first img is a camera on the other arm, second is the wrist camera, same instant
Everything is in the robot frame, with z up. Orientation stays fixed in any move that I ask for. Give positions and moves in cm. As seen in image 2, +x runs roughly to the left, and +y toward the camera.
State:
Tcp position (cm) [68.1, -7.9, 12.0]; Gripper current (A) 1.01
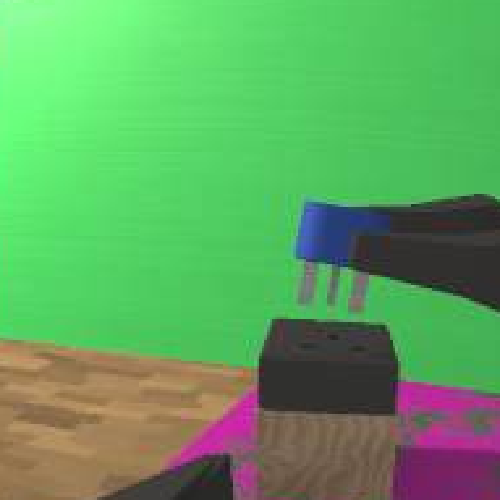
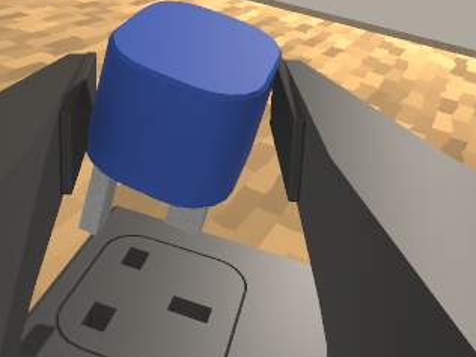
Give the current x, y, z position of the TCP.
[68.1, -7.9, 12.0]
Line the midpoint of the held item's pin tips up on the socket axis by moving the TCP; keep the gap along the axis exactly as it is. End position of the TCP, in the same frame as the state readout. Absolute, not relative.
[67.6, -7.6, 12.0]
